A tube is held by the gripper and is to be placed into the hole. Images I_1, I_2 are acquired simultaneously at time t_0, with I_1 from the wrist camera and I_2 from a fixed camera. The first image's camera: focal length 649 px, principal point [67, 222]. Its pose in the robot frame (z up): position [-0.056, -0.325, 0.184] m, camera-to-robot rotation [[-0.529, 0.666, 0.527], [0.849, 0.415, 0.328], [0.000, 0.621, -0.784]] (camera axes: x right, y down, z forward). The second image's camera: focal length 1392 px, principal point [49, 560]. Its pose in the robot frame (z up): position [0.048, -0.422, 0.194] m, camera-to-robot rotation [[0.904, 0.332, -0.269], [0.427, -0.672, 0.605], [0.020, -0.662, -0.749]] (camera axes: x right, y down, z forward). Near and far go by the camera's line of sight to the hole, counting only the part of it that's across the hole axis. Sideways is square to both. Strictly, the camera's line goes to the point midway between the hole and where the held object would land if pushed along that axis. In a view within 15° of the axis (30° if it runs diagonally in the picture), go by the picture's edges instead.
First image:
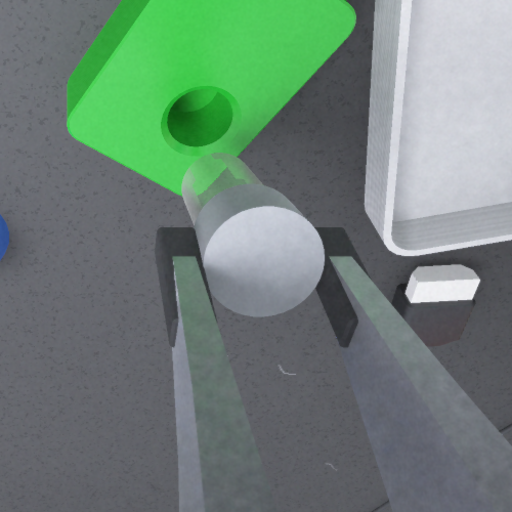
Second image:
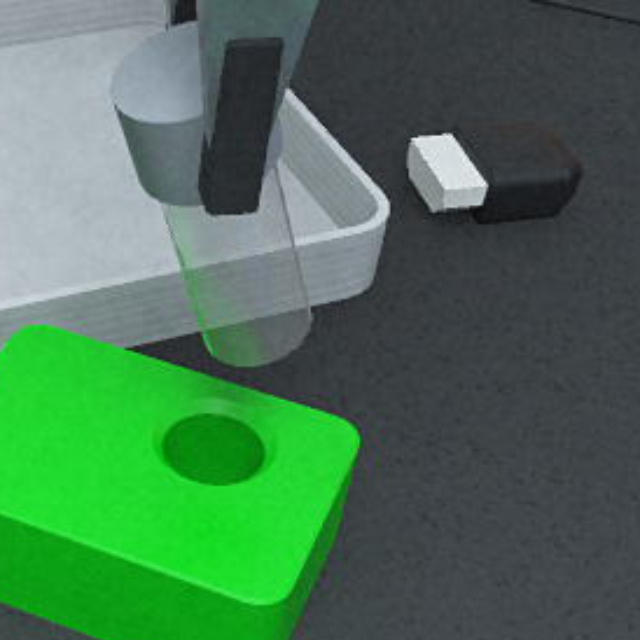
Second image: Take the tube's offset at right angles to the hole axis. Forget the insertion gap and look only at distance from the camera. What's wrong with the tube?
Too far from the camera.
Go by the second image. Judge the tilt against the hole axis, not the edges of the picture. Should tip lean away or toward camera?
toward
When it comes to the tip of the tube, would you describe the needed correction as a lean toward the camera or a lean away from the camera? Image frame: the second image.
Toward
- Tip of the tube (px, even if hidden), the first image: [216, 186]
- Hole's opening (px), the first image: [201, 122]
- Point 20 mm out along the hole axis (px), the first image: [213, 161]
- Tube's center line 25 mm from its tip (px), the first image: [235, 216]
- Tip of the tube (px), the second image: [258, 329]
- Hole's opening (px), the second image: [214, 440]
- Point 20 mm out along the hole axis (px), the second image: [227, 353]
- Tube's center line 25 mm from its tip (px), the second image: [226, 216]
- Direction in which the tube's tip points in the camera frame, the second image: [0.31, 0.56, 0.77]
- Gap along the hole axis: 24.1 mm
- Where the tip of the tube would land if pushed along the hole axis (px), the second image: [240, 436]
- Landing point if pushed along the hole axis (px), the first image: [201, 137]
